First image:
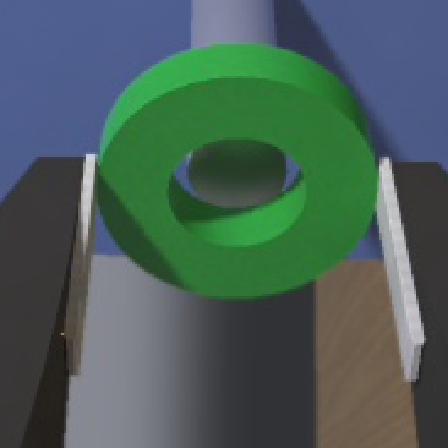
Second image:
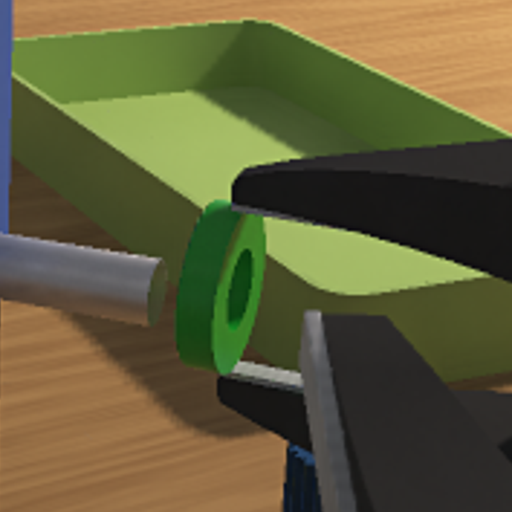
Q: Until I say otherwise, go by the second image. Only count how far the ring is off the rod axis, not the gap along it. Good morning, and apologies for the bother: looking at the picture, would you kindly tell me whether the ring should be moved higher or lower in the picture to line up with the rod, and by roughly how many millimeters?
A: Lower, by 2.9 mm
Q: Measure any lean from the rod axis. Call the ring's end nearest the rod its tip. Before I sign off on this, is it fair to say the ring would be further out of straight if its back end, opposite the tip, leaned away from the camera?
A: No
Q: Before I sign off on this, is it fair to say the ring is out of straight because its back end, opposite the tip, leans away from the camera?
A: No
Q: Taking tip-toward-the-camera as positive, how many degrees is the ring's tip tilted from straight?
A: -2 degrees
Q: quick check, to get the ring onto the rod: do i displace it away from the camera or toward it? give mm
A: toward the camera, 5.5 mm
